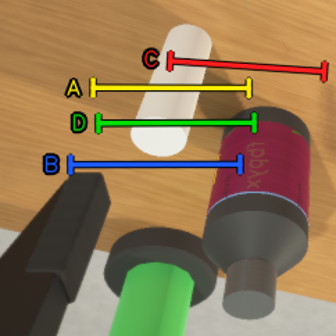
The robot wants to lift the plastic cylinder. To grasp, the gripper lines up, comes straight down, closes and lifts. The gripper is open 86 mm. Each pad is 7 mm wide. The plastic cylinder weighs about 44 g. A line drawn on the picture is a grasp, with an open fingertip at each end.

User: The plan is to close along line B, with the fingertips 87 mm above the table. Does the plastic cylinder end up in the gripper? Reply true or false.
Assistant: false
